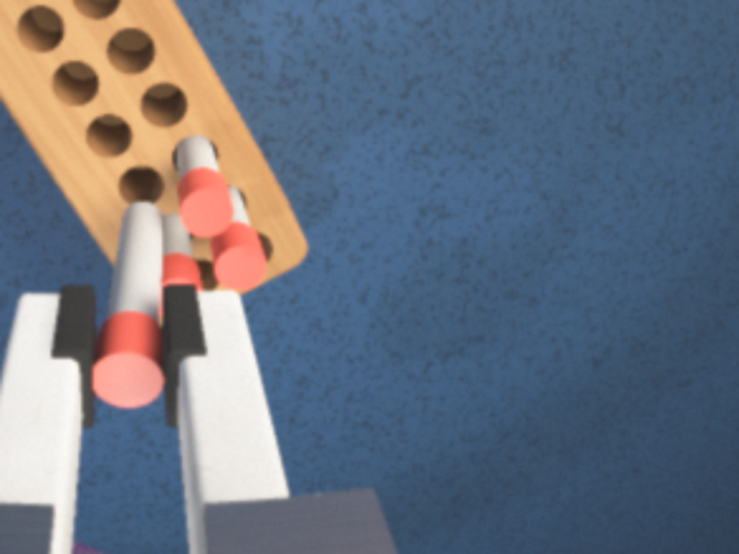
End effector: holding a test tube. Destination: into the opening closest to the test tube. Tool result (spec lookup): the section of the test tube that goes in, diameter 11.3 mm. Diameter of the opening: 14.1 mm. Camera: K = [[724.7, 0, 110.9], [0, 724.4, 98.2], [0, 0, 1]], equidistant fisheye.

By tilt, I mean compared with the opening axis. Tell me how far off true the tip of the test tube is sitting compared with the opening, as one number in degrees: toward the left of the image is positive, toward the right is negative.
-3°
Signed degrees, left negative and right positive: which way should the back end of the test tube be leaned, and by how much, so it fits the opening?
+3°
